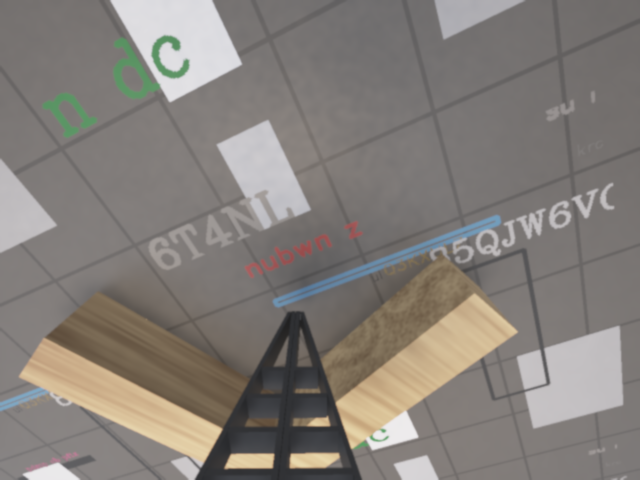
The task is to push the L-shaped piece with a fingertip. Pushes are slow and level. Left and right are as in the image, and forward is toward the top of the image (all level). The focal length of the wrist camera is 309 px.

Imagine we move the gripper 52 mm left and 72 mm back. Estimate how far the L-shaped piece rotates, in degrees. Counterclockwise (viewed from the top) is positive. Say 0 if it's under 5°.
14

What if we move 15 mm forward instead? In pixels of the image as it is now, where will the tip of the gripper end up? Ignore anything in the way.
[295, 287]

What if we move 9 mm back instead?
[296, 335]

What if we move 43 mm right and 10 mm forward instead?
[402, 298]
